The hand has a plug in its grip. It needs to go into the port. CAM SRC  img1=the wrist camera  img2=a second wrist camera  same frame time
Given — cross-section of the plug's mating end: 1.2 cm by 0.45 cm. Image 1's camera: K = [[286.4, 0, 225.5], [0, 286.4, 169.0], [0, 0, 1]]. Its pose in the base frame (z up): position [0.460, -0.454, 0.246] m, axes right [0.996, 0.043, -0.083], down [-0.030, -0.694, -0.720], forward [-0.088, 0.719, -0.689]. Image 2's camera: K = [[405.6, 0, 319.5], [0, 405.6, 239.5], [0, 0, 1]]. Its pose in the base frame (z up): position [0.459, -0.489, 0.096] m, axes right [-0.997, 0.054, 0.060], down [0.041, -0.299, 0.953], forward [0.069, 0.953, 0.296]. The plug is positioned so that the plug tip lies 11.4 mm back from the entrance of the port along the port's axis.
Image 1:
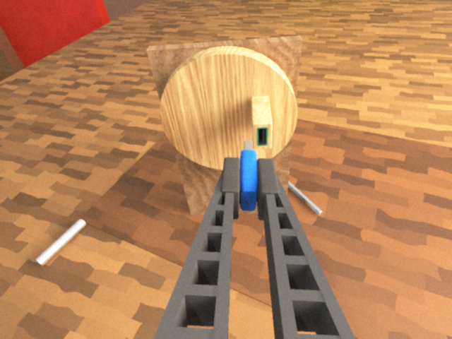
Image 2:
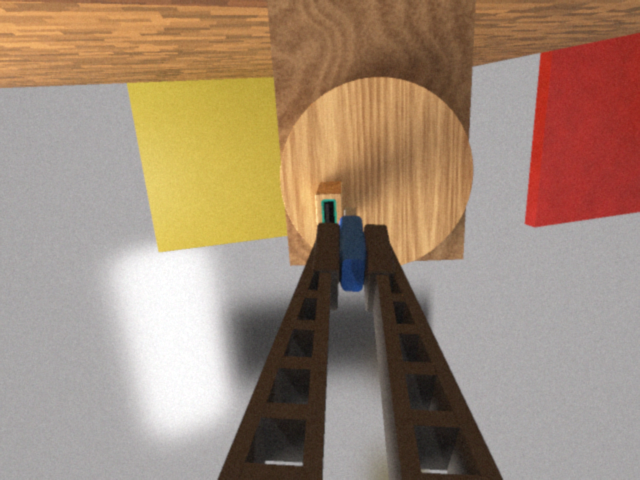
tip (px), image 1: [247, 149]
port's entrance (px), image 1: [262, 136]
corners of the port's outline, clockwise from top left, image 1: [258, 128], [266, 128], [266, 144], [258, 144]
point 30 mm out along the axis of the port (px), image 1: [264, 171]
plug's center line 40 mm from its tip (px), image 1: [248, 194]
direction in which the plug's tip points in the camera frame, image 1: [0.06, -0.58, 0.81]
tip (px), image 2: [349, 220]
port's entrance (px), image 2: [329, 214]
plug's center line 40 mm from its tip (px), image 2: [352, 268]
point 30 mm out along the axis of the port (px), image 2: [326, 234]
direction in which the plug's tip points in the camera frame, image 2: [0.04, -0.43, 0.90]
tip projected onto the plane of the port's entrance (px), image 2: [349, 214]
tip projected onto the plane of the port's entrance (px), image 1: [247, 137]
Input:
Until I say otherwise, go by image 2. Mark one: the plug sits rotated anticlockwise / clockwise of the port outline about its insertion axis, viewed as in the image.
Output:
clockwise
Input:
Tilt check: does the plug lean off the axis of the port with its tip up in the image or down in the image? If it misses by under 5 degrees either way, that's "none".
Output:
up
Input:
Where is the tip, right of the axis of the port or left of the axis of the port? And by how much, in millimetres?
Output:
right, 8.8 mm
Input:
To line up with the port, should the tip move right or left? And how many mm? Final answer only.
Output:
left, 8.8 mm
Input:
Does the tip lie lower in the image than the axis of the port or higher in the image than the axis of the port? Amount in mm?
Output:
higher, 0.4 mm
